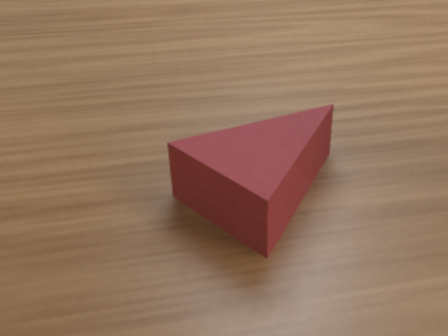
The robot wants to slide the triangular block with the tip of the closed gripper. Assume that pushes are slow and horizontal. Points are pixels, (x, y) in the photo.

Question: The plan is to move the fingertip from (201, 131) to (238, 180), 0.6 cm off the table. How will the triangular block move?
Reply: It slides, and turns counterclockwise by about 25° (seen from above).
